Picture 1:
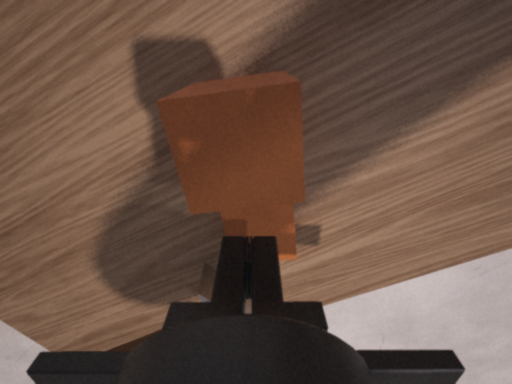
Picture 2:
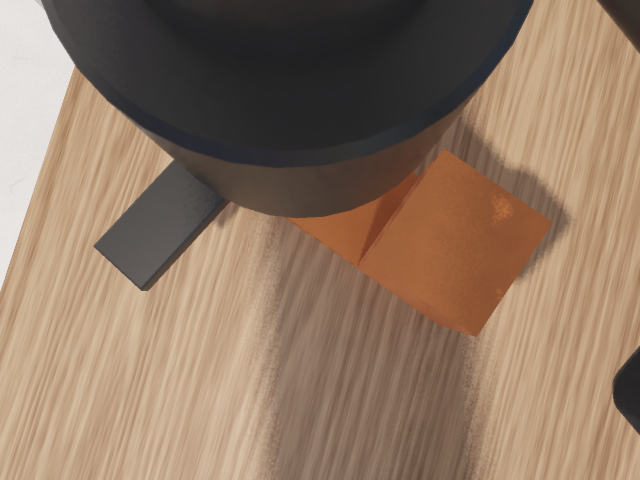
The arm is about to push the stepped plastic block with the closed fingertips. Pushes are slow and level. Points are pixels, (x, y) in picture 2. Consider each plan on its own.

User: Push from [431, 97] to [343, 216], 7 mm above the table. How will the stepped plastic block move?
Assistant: It slides, and turns counterclockwise by about 50° (seen from above).

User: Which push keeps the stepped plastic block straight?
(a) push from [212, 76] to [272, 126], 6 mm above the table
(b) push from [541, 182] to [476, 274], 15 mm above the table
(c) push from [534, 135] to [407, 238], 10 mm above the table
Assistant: (a)

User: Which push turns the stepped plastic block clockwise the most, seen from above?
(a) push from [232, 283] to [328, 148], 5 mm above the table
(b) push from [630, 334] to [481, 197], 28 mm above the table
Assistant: (a)
